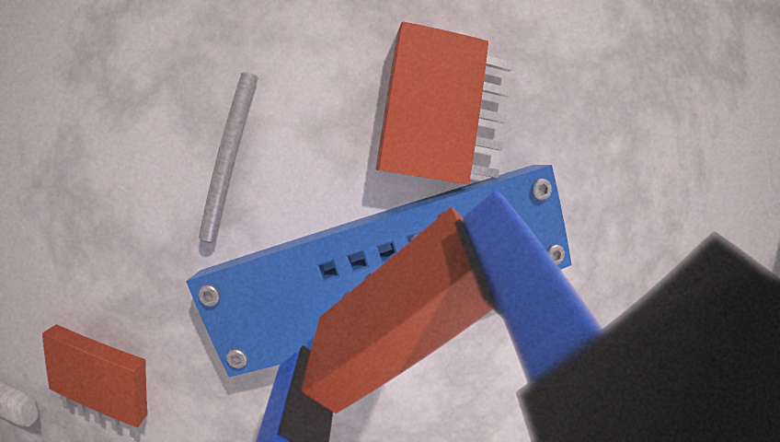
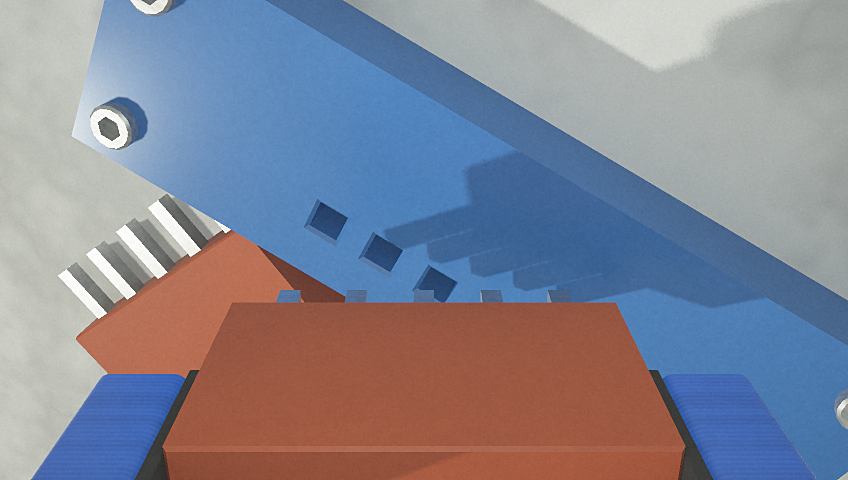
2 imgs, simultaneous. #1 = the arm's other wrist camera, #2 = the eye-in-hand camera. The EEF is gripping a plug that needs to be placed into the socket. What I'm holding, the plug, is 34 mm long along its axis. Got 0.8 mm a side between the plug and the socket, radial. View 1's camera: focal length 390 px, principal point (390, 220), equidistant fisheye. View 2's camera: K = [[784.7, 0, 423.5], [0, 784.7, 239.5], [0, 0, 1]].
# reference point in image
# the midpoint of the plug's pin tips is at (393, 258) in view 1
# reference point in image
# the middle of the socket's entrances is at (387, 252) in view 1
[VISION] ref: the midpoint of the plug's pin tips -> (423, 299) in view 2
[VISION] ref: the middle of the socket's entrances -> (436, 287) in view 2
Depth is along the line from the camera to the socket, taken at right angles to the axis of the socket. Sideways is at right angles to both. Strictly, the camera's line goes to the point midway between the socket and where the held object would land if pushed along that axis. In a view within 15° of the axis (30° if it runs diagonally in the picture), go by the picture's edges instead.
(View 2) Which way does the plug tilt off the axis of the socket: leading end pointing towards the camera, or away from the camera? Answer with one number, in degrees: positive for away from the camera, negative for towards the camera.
12

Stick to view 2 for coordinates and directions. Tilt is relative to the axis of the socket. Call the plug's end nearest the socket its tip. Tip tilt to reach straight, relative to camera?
12° toward the camera.

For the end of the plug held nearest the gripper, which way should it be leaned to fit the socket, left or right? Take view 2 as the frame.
left

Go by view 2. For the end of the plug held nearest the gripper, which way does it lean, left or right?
right

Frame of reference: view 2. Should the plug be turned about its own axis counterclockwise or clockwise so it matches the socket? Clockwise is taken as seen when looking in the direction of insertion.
Clockwise

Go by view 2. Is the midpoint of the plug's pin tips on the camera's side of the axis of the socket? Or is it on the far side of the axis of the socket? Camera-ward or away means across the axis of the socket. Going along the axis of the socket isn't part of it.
Camera's side
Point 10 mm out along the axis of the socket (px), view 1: (391, 261)
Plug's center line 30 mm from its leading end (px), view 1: (395, 338)
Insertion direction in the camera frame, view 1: [-0.11, -0.14, 0.98]
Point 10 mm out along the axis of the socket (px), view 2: (415, 333)
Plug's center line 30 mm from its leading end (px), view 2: (423, 461)
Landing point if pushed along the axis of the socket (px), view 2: (433, 278)
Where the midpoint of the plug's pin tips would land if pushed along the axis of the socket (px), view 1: (391, 254)
